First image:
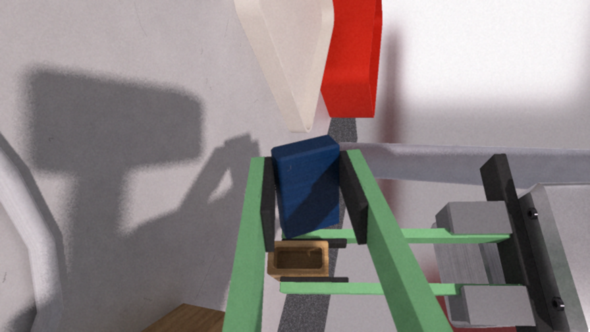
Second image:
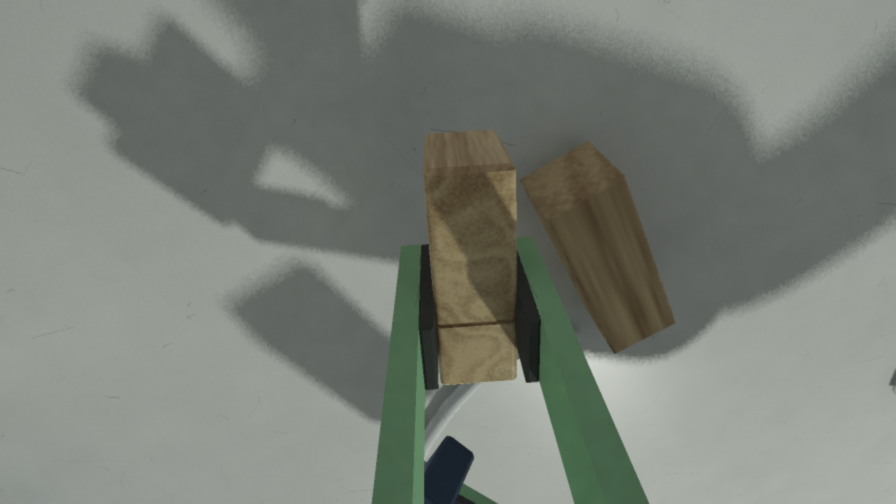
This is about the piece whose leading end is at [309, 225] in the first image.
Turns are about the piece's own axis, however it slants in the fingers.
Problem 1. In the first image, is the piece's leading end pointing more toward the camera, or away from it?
Away
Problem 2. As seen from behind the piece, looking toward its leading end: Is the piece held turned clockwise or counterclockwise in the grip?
Counterclockwise
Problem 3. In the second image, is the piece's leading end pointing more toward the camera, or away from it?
Toward
